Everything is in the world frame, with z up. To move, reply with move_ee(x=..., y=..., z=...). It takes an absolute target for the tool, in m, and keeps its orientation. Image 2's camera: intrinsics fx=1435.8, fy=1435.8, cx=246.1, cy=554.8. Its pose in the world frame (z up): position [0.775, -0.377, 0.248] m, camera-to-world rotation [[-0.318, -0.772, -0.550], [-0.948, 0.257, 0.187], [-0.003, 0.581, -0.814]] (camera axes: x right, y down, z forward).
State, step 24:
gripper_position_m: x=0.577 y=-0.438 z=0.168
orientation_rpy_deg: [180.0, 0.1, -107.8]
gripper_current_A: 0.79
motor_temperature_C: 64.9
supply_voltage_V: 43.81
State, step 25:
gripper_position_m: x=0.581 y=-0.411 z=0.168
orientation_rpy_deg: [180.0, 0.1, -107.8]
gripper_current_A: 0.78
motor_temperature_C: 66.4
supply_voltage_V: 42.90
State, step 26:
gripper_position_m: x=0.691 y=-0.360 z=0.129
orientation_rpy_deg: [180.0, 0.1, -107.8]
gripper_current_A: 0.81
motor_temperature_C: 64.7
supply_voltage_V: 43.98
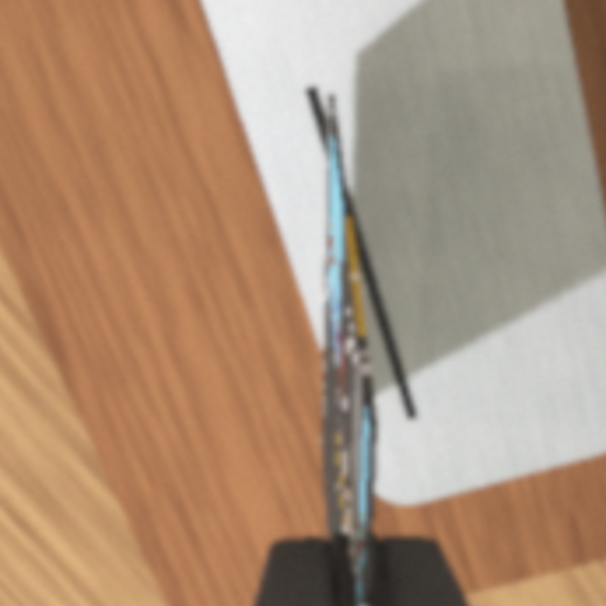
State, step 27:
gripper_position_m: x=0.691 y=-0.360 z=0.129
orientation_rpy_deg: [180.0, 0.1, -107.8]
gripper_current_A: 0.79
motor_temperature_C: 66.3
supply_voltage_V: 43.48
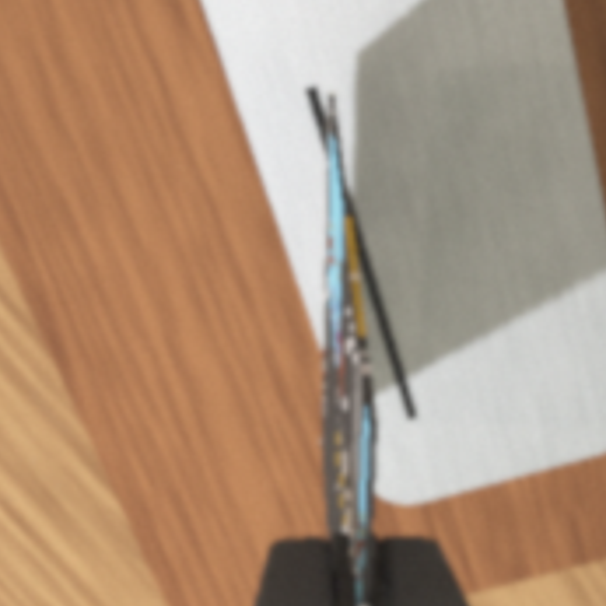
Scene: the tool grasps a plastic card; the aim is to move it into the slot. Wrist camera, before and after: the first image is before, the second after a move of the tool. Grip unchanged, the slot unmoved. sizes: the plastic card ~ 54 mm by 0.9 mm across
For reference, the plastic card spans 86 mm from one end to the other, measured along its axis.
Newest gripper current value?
0.79 A
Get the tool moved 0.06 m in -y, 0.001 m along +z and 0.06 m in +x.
move_ee(x=0.751, y=-0.420, z=0.130)
